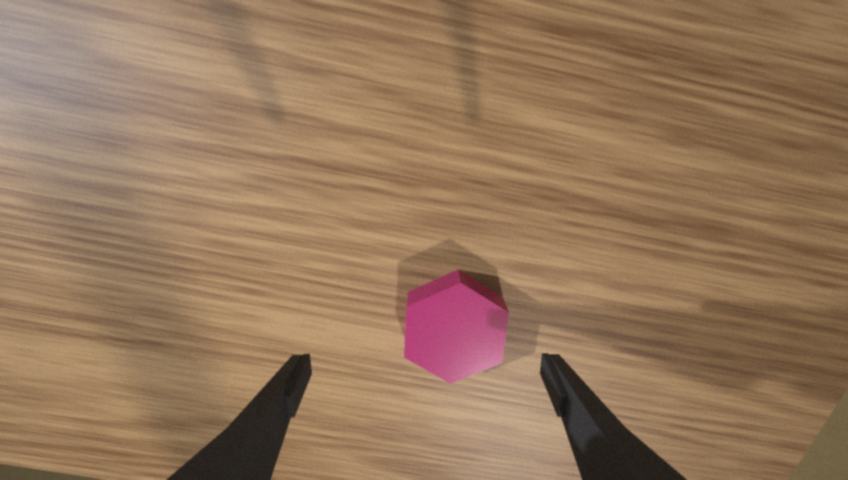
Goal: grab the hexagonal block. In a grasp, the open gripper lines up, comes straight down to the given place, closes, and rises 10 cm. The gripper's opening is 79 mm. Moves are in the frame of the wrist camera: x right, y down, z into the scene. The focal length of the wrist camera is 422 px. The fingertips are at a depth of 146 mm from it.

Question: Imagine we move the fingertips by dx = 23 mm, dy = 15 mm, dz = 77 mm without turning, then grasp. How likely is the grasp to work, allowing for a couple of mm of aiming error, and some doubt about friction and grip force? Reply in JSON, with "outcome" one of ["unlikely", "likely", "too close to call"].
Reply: {"outcome": "too close to call"}
